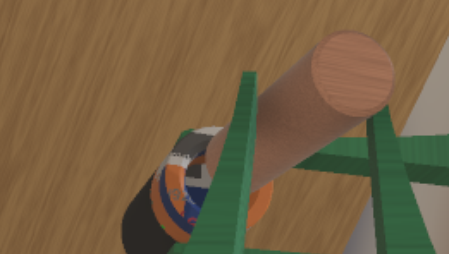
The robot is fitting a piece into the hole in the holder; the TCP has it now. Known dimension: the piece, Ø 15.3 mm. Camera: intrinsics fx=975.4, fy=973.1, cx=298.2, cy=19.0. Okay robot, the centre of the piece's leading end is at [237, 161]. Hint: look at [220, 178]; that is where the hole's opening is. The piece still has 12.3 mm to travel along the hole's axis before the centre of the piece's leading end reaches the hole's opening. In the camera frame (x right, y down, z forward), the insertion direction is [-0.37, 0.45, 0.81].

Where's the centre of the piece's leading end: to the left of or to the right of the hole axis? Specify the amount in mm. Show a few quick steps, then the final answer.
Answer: Tip at [237, 161], hole at [220, 178]
Gap along the axis ≈ 12.3 mm
Pushed straight in, it lands at [220, 178]
Its miss has a component of 0.0 px to the right
Scale that way ≈ 4.18 px/mm
Offset = 0.0 / 4.18 = 0.0 mm
=> 0.0 mm
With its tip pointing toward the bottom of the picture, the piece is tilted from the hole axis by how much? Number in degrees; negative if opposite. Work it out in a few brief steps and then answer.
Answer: Tip at [237, 161]
50 mm back along its center line: [326, 93]
If it were straight, that would be at [326, 68]
The difference has a component of 24.0 px toward the bottom of the picture
At about 5.1 px/mm, that's 24.0 / 5.1 = 4.7 mm
Its tail end leans asin(4.7 / 50) = 5° that way, so its tip points toward the top of the picture
=> -5
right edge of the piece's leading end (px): [266, 165]
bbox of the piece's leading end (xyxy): [208, 131, 266, 191]
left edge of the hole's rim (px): [187, 174]
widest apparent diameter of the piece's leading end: 61 px
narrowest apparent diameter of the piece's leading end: 56 px
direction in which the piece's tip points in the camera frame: [-0.37, 0.36, 0.86]
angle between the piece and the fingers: 52°
